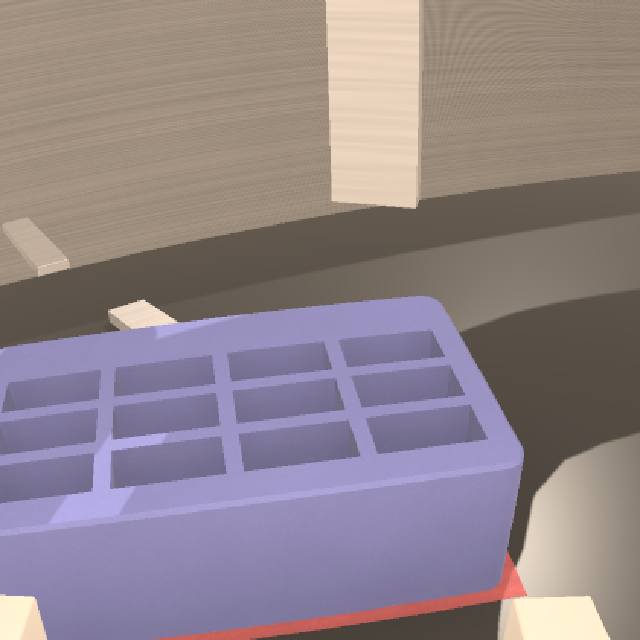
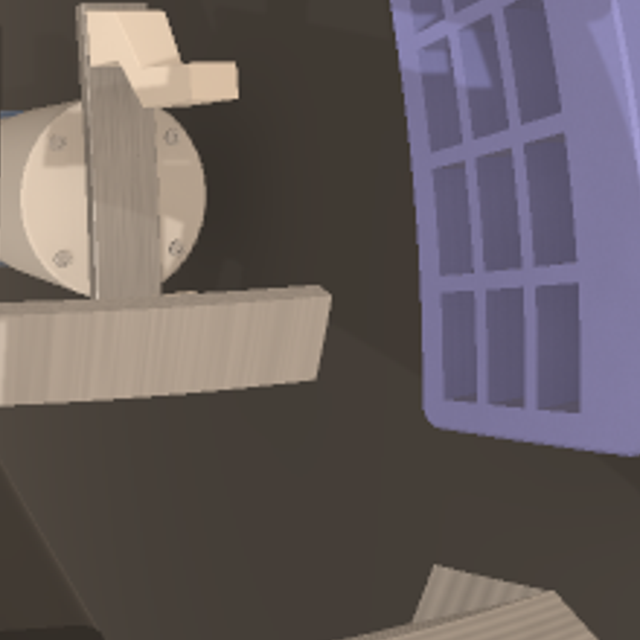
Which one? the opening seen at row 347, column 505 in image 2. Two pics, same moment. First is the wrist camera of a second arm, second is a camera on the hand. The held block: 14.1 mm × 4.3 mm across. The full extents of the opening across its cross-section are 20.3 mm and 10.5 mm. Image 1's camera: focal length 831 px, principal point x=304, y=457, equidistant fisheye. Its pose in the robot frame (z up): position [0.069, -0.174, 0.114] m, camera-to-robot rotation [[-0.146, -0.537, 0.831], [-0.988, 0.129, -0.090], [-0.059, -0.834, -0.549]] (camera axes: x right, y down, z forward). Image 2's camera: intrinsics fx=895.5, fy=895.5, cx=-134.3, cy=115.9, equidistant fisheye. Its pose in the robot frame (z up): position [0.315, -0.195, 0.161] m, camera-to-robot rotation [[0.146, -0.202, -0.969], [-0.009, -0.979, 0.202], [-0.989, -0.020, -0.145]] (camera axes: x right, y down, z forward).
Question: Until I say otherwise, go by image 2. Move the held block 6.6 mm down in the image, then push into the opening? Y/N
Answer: No. Roll the held block 23.6 deg counterclockwise, as seen from its rear end. Then make that move, and slide it straight in.
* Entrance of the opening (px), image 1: x=407, y=385
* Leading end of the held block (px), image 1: x=376, y=200
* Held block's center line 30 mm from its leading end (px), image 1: x=375, y=24
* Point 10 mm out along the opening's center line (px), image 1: x=409, y=341
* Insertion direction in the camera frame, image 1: [0.04, 0.76, 0.65]
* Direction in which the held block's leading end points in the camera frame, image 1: [0.04, 0.76, 0.65]
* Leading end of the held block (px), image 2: x=318, y=332
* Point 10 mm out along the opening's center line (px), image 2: x=463, y=354
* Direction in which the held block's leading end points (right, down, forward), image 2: [1.00, 0.00, 0.02]
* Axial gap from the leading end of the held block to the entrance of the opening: 39.0 mm
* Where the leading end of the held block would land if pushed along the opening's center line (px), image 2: x=503, y=309
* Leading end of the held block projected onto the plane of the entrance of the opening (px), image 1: x=374, y=390
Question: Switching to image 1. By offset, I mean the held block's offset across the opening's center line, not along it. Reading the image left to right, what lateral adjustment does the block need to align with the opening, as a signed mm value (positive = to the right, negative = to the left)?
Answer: +6.3 mm
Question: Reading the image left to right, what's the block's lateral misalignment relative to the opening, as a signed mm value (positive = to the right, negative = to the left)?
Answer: -6.3 mm
